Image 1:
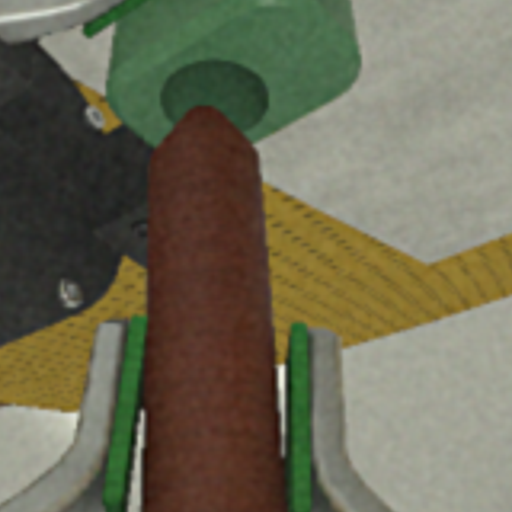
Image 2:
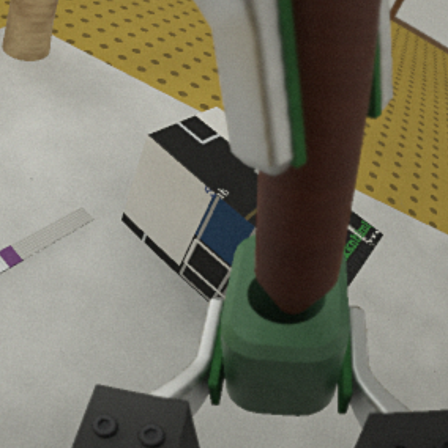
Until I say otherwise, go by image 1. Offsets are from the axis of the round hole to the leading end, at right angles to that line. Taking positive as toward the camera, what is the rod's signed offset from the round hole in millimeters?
-3 mm

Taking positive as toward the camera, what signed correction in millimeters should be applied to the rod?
+3 mm

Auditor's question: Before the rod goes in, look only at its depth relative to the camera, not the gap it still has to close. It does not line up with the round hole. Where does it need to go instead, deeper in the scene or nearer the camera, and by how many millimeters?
Nearer the camera, 3 mm

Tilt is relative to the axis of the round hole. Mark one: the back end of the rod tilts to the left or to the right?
right

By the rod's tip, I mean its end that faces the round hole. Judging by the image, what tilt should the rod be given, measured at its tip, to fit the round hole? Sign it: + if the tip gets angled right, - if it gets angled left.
2°

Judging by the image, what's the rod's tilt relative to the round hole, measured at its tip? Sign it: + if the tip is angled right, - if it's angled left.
-2°

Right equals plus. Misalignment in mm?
-1 mm

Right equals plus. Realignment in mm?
1 mm

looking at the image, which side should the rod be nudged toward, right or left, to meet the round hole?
right
